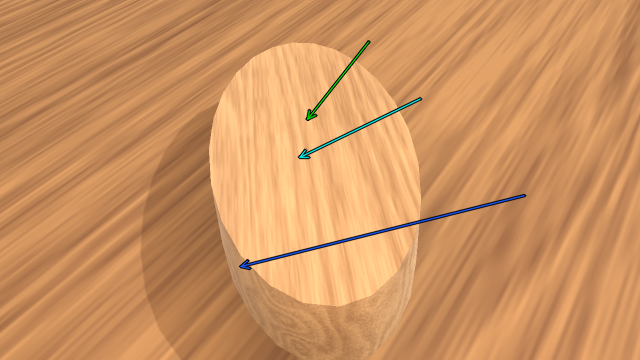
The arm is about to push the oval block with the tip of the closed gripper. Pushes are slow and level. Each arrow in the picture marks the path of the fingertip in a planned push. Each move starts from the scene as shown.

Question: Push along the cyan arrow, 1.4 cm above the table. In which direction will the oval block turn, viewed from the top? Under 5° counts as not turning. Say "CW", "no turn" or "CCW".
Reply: CCW

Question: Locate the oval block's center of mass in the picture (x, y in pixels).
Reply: (311, 169)

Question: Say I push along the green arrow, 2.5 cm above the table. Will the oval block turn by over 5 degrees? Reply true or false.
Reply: true
